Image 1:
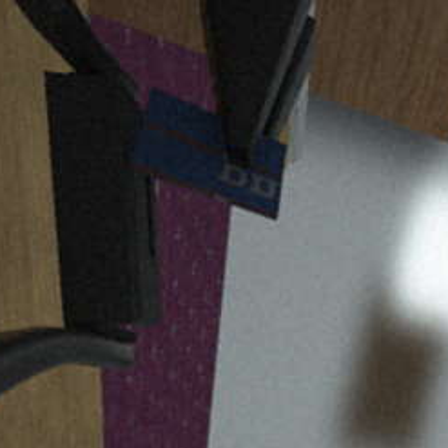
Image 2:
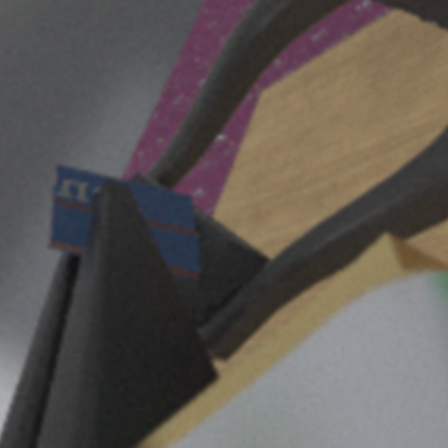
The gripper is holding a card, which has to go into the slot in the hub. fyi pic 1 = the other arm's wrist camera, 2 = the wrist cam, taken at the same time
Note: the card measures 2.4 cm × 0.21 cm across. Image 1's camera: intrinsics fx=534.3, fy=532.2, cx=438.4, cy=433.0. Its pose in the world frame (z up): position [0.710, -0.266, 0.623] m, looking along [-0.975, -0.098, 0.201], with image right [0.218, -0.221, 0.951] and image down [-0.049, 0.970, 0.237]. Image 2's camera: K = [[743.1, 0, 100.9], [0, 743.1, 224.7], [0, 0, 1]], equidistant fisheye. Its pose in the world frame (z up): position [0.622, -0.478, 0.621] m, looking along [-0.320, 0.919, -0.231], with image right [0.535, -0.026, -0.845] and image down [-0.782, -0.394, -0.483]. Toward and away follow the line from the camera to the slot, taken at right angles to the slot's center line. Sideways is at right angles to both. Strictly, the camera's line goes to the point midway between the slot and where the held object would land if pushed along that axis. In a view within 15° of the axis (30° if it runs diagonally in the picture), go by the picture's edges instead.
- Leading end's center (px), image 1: (141, 126)
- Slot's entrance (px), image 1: (149, 202)
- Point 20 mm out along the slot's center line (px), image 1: (234, 209)
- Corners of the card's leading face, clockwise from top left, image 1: (151, 86), (150, 93), (130, 168), (131, 162)
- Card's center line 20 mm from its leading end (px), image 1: (233, 162)
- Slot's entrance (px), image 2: (154, 248)
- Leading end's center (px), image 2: (195, 235)
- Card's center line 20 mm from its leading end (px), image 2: (107, 216)
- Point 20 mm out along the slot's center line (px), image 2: (85, 216)
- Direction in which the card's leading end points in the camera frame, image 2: [0.96, 0.21, 0.19]
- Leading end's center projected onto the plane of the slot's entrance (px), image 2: (200, 238)
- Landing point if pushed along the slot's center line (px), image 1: (134, 125)

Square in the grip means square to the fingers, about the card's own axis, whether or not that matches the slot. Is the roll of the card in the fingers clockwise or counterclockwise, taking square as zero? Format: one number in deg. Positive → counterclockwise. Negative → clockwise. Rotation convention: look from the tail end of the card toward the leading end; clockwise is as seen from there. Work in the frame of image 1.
0

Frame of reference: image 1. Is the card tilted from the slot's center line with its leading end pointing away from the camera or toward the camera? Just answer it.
Toward

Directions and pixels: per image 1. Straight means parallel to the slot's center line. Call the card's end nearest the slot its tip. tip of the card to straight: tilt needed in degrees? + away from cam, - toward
+11°

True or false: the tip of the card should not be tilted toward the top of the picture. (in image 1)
True

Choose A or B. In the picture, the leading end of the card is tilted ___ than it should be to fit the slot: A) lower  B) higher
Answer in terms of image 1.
B

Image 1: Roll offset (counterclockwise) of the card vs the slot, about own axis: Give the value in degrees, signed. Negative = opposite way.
-29

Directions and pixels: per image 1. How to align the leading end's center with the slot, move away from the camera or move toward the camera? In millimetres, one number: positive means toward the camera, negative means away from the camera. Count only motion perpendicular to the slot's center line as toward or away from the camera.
-4.2
